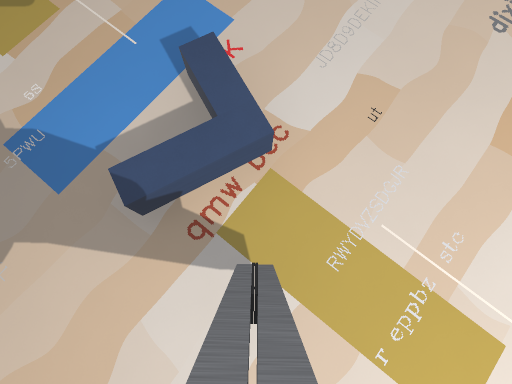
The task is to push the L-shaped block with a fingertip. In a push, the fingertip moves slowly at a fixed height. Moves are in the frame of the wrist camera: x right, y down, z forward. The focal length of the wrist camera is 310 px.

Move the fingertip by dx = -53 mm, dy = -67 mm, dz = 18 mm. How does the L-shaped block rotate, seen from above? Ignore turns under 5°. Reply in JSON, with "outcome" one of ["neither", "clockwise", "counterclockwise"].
{"outcome": "clockwise"}

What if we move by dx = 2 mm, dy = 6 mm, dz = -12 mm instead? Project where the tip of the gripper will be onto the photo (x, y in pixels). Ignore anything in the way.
(258, 298)
